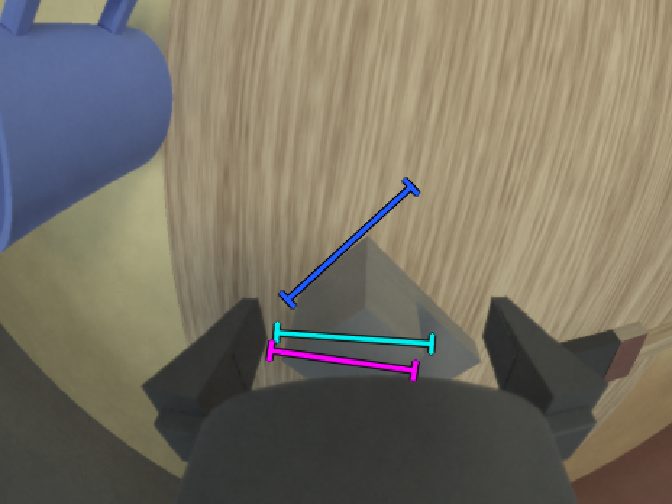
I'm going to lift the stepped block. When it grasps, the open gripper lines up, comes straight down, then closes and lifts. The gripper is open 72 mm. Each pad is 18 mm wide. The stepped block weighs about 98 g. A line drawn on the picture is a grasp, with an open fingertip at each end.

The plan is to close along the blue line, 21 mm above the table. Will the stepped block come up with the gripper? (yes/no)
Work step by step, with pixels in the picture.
Open fingertips: (287, 299) and (411, 186)
Way in: a finger hits the stepped block at (286, 356).
Answer: no
